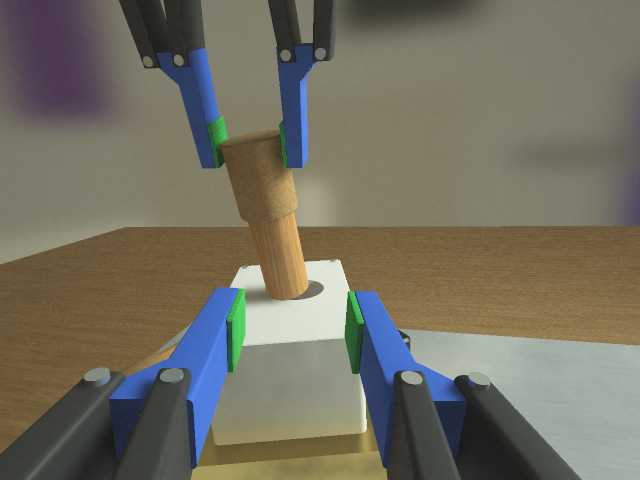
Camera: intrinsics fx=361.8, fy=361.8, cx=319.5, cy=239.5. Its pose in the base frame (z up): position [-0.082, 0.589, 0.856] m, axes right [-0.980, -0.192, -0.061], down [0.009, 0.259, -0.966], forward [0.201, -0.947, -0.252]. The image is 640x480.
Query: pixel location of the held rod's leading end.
(288, 288)

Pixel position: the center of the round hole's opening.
(298, 289)

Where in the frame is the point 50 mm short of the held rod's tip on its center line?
(271, 219)

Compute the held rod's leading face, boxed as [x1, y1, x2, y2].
[269, 278, 306, 300]

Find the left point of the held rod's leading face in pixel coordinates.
(269, 292)

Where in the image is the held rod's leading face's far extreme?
(287, 278)

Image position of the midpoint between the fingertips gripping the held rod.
(256, 162)

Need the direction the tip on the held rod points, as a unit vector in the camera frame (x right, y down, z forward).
[0.16, 0.88, 0.44]

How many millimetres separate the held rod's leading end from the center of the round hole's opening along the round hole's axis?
2.9 mm

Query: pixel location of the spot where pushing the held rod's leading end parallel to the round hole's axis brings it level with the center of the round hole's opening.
(288, 292)

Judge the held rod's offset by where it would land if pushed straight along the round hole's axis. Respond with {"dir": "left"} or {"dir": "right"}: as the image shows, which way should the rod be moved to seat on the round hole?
{"dir": "right"}

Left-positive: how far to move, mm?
-6.4 mm

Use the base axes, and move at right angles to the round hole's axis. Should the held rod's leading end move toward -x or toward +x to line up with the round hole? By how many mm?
-x, 4.7 mm

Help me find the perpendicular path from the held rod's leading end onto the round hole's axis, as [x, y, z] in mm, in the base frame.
[-4.7, -6.5, 0.0]

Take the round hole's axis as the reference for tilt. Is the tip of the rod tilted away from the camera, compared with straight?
Yes

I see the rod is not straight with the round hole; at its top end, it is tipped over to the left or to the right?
It is tipped to the left.

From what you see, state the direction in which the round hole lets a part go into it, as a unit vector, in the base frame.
[0.00, 0.00, -1.00]
